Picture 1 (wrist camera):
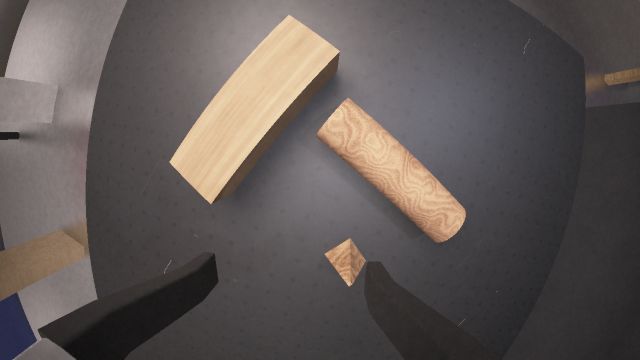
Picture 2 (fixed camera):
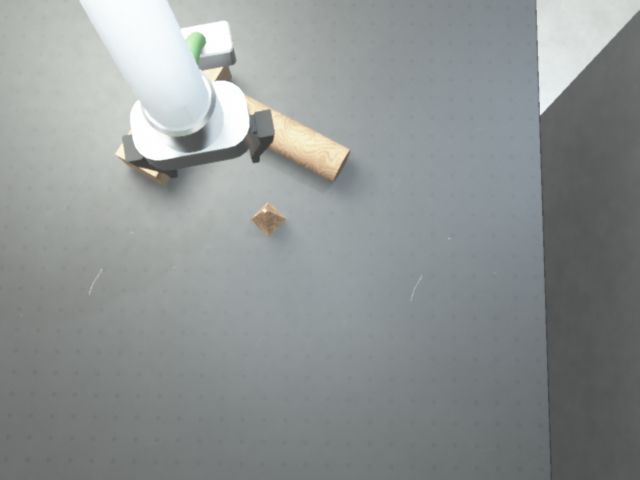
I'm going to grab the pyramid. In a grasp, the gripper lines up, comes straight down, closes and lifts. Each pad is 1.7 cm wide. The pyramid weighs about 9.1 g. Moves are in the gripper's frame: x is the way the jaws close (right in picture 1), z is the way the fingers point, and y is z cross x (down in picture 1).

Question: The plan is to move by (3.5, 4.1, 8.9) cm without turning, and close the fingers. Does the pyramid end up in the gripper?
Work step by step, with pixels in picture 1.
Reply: Open fingertips: (303, 268) and (386, 268)
Their height above the table: 2.6 cm
Way in: clear.
The fingers overlap it by 2.4 cm from their tips.
Width at the pads: 2.1 cm
Once gripped, the pads press on it about 20° from head-on.
Weight: about 9.1 g
Center of mass: (346, 263), 0.0 cm horizontally from the middle of where it's gripped
The pads can hold that.
Answer: Yes.
